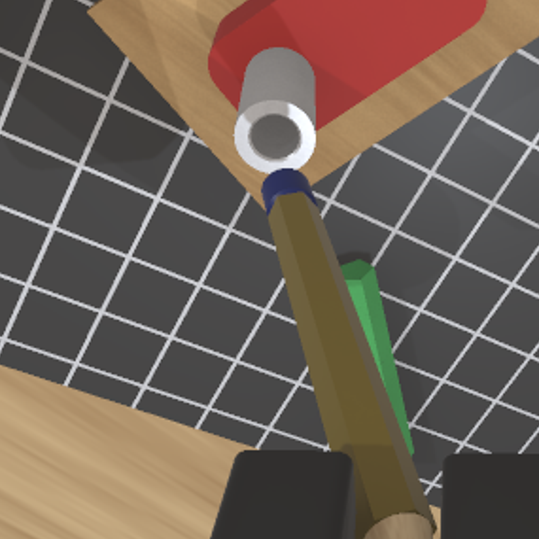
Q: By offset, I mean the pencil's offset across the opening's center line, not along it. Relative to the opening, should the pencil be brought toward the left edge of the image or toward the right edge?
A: It should be brought toward the left edge.

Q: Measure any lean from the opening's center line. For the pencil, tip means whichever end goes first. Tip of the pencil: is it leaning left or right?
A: Left.

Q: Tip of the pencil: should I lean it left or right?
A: Right.

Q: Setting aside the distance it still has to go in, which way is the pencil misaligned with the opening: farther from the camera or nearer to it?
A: Farther

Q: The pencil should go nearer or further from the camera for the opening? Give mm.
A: Nearer, 0.9 mm.
